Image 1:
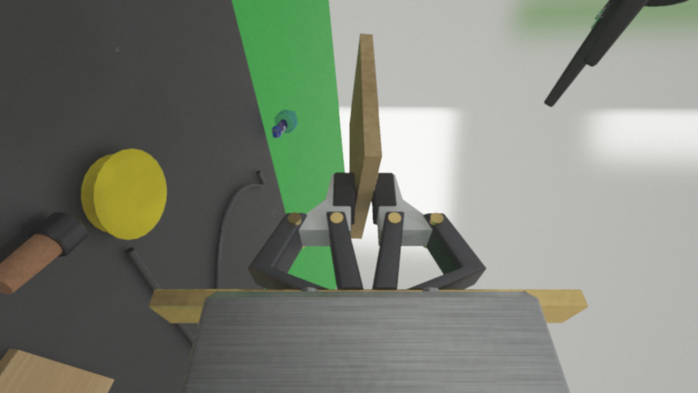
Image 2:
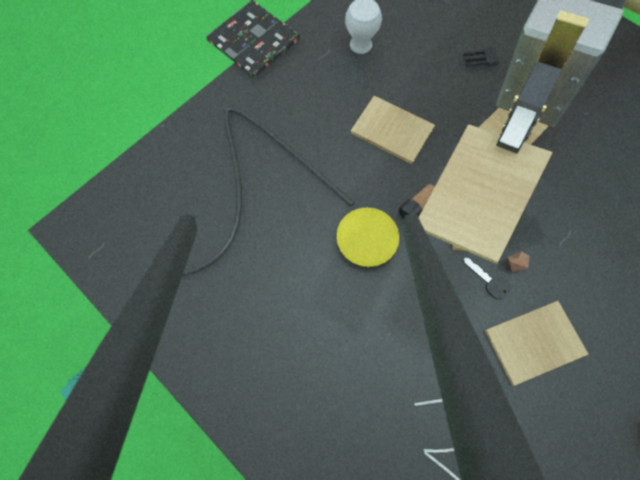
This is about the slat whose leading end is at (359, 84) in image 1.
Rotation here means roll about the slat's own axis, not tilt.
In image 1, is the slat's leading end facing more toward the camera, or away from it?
away
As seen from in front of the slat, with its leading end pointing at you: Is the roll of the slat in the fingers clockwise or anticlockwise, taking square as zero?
anticlockwise
